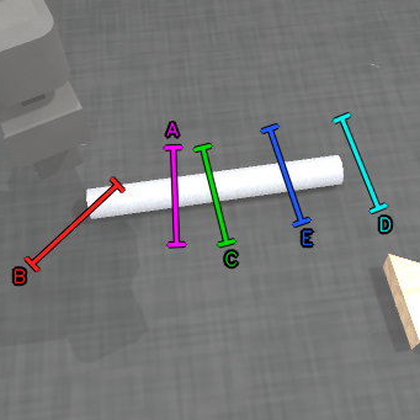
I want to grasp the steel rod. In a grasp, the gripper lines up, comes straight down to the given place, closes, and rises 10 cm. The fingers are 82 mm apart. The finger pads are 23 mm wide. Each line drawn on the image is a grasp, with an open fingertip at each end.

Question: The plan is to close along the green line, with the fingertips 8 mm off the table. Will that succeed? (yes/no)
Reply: yes
